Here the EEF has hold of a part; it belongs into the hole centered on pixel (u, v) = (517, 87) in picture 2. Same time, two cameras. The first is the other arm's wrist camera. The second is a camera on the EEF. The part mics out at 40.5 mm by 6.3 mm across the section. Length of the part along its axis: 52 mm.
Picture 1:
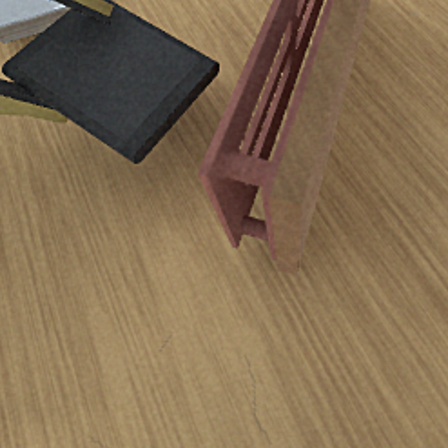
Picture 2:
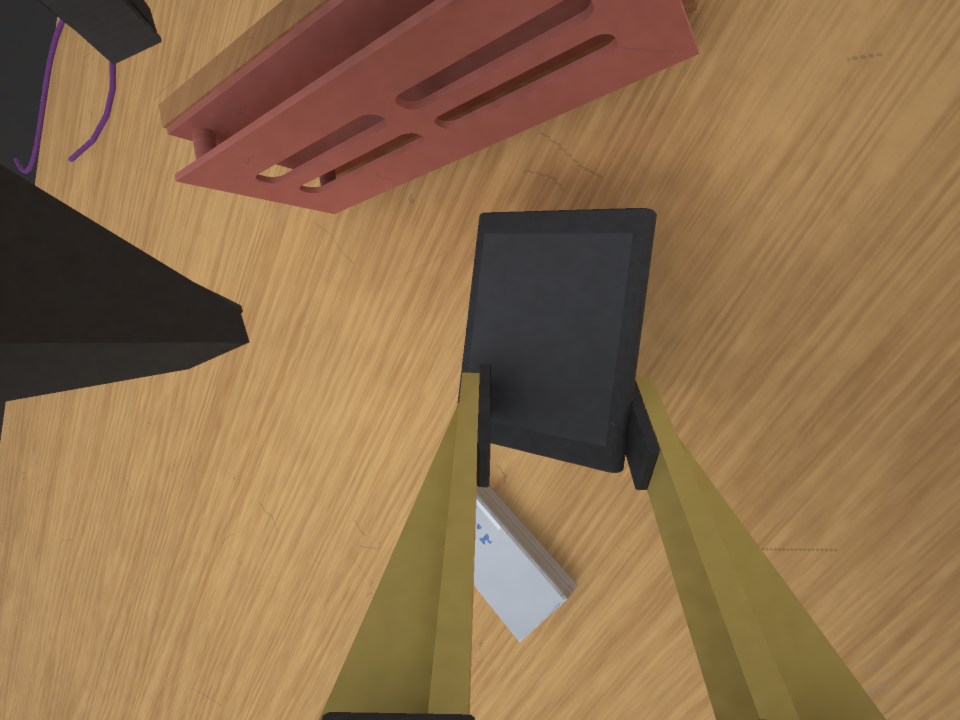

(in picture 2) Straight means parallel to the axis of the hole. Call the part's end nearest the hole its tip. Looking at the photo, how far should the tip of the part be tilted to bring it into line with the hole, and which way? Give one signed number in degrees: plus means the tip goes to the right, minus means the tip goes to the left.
-17°
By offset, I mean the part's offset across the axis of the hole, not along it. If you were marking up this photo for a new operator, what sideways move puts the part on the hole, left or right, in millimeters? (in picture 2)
Left, 4.4 mm
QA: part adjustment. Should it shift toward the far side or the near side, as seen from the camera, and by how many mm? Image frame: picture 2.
Near side, 5.9 mm
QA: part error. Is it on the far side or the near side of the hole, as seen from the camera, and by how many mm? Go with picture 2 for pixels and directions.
Far side, 5.9 mm
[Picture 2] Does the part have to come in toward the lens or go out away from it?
in
